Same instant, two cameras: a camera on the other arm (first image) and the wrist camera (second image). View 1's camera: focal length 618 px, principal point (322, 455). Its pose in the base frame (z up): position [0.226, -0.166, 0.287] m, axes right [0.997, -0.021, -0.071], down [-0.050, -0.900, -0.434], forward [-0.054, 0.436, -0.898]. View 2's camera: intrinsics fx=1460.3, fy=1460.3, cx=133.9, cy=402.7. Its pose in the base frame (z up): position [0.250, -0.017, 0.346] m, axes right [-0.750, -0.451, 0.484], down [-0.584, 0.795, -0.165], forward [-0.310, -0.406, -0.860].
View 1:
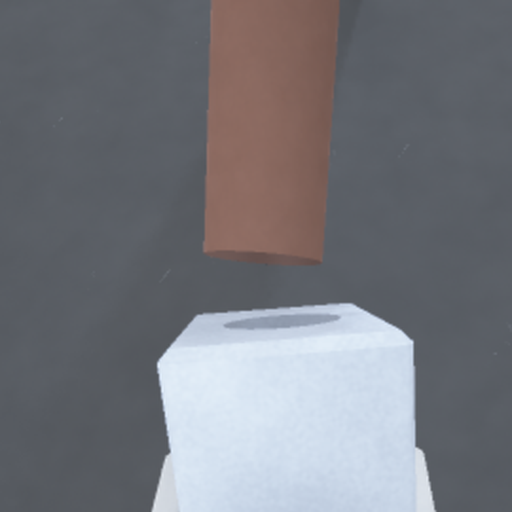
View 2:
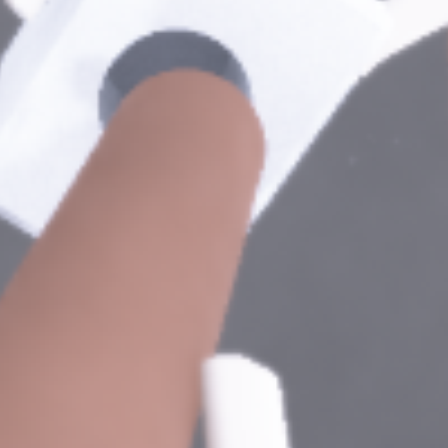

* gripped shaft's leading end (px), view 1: (263, 258)
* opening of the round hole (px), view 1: (282, 321)
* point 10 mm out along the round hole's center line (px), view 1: (276, 247)
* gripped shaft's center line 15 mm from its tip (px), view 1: (269, 143)
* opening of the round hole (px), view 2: (175, 106)
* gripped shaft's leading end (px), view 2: (187, 147)
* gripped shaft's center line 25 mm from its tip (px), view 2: (151, 230)
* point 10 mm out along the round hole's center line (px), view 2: (179, 133)
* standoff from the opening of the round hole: 8.7 mm
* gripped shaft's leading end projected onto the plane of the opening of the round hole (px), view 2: (183, 124)
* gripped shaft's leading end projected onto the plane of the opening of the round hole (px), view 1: (269, 321)
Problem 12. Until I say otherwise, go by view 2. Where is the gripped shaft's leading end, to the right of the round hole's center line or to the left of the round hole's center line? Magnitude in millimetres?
right, 0.5 mm
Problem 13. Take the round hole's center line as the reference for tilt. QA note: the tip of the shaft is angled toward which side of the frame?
Right
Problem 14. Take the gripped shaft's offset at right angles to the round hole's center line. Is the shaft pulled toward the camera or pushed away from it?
pushed
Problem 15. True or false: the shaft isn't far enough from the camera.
False
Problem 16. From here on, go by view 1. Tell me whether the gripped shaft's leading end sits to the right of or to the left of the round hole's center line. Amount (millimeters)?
left, 1.8 mm
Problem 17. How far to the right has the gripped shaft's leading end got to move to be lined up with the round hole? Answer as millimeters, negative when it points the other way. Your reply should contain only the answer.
1.8
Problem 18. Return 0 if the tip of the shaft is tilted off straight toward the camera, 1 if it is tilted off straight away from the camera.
0
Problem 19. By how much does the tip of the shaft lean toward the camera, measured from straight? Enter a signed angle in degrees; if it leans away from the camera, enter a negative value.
6.1°
